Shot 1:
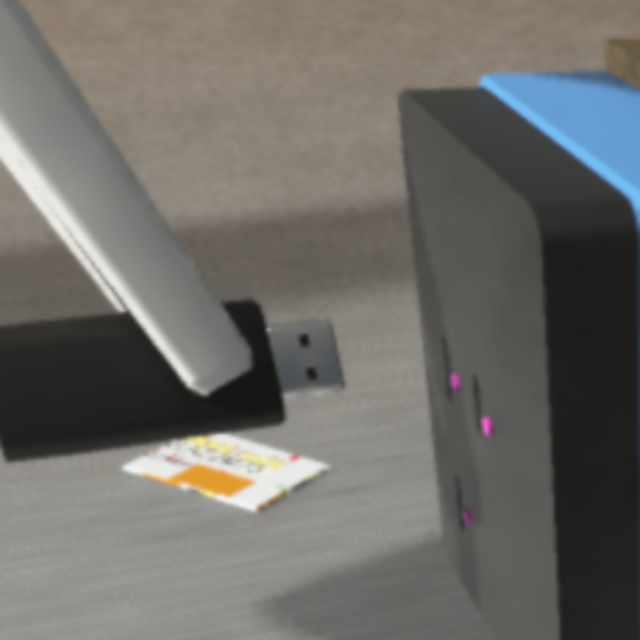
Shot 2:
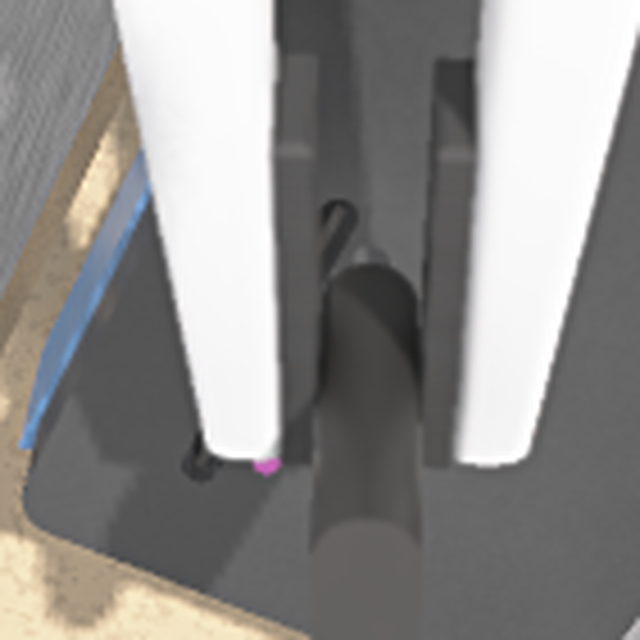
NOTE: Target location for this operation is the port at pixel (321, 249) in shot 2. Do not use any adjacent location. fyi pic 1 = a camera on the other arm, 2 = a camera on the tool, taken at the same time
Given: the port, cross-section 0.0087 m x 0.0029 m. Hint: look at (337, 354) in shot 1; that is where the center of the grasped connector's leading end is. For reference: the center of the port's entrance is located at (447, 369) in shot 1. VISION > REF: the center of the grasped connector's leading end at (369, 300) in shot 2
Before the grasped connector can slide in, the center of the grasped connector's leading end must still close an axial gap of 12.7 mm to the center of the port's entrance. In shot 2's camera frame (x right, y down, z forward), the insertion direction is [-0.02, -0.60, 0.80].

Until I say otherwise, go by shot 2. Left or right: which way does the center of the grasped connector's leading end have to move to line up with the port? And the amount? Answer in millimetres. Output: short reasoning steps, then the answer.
Tip at (369, 300), port at (321, 249)
Gap along the axis ≈ 12.7 mm
Pushed straight in, it lands at (370, 211)
Its miss has a component of 48.4 px right
Scale that way ≈ 14.07 px/mm
Offset = 48.4 / 14.07 = 3.4 mm
Final answer: left, 3.4 mm

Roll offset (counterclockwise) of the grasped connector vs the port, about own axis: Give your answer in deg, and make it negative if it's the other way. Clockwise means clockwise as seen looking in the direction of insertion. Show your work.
Across its tip, its midline runs from (350, 299) to (388, 300)
Matched to the port, that would run from (352, 292) to (386, 307)
So it's rolled about 26° counterclockwise
Final answer: +26

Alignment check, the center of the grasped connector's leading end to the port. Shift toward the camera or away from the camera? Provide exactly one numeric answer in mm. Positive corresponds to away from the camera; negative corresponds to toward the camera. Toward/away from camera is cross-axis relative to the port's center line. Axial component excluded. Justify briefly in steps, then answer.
Shot 2: tip at (369, 300), port at (321, 249)
Shot 1: tip at (337, 354), port at (447, 369)
Let g be the gap along the axis, d the offset away from shot 2's camera, and s the offset to the right in shot 2
s ≈ 3.4 mm
In shot 2 it looks 3.1 mm out along the axis: 0.48 g + 0.88 d - 0.02 s = 3.1
In shot 1 it looks 11.6 mm out along the axis: 0.98 g - 0.22 s = 11.6
Solving: g = 12.6 mm, d = -3.3 mm
Final answer: +3.3

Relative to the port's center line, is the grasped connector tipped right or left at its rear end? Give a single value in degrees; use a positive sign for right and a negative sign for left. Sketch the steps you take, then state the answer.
Tip at (369, 300)
30 mm back along its center line: (365, 573)
If it were straight, that would be at (365, 573)
The difference has a component of 0.0 px right
At about 18.27 px/mm, that's 0.0 / 18.27 = 0.0 mm
Its rear end leans asin(0.0 / 30) = 0° that way
Final answer: 0
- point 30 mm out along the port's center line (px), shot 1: (176, 405)
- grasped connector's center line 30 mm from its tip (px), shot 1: (37, 391)
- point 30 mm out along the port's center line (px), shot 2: (308, 487)
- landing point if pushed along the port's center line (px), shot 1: (448, 340)

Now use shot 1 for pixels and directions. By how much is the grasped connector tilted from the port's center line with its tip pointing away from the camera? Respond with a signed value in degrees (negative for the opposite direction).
0
